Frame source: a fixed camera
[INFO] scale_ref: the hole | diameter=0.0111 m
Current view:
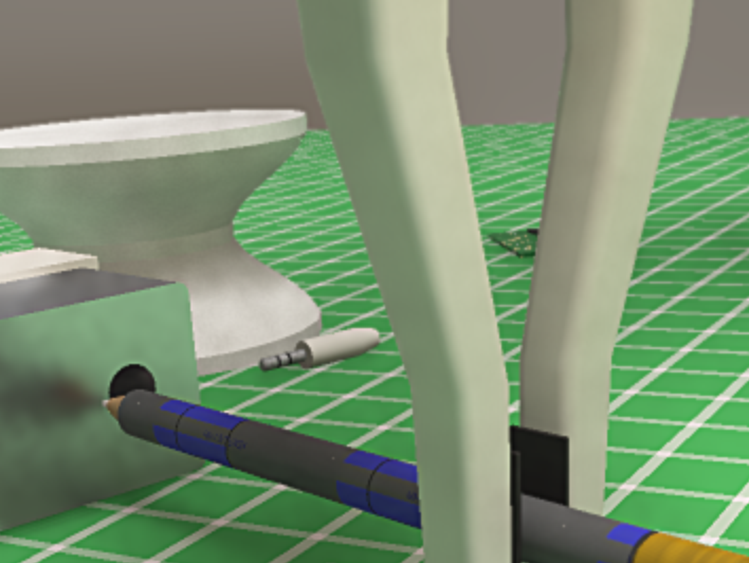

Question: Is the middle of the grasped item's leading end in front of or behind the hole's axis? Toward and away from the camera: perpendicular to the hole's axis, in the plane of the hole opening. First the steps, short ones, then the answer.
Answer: Leading end at [104, 402], hole at [132, 391]
Gap along the axis ≈ 0.2 mm
Pushed straight in, it lands at [103, 402]
Its miss has a component of 24.8 px toward the viewer
Scale that way ≈ 4.31 px/mm
Offset = 24.8 / 4.31 = 5.8 mm
Answer: in front

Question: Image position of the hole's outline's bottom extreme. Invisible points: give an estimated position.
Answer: [125, 418]

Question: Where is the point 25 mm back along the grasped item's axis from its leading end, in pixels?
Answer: [176, 424]

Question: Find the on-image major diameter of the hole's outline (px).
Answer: 56 px

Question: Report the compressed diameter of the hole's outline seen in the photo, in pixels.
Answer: 47 px

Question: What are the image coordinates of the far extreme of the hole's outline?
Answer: [154, 398]

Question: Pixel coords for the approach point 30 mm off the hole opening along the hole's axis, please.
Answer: [222, 416]

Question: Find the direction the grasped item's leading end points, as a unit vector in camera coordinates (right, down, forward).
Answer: [-0.65, -0.20, 0.73]

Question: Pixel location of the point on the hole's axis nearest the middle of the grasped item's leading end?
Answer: [132, 391]
